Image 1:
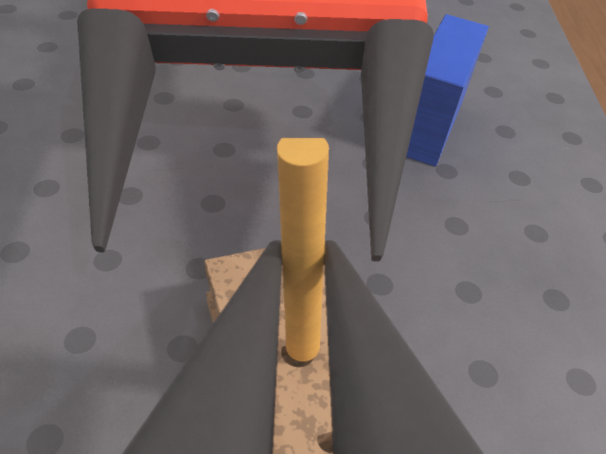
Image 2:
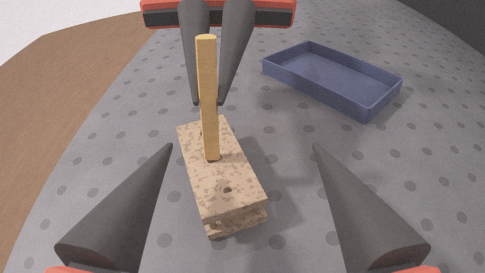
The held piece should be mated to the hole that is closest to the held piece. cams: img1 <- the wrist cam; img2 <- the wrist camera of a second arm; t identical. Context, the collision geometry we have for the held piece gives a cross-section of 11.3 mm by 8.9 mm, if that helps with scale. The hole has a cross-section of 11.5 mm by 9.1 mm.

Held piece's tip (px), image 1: (303, 345)
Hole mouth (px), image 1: (298, 351)
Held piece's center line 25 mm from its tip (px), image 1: (303, 304)
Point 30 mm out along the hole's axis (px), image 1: (306, 300)
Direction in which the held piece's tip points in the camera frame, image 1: [0.00, 0.65, 0.76]
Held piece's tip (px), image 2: (212, 156)
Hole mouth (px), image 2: (214, 158)
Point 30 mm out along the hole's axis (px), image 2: (208, 126)
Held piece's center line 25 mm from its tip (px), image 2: (210, 129)
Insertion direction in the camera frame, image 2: [0.06, 0.75, 0.65]
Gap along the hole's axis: 2.8 mm
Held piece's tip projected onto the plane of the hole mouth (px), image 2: (212, 159)
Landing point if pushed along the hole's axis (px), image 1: (302, 350)
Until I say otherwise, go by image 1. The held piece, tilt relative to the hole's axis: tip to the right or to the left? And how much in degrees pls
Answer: 5 deg right
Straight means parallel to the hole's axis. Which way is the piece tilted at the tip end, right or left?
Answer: Right
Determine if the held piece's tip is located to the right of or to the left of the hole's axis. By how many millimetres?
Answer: 1.3 mm right
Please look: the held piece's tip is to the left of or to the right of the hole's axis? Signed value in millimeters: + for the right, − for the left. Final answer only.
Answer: 1.3
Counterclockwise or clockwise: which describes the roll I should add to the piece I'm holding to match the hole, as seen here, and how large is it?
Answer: Counterclockwise, 19°.
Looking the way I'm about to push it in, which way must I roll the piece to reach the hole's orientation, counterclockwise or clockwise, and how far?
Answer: Counterclockwise, 19°.
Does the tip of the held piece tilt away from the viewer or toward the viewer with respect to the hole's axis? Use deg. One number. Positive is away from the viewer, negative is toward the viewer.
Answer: 2
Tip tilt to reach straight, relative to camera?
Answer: 2° toward the camera.
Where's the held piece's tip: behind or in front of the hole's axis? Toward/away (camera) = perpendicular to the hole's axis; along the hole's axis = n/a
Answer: Behind
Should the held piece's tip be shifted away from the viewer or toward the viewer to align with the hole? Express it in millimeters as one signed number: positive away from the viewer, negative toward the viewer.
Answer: -0.9
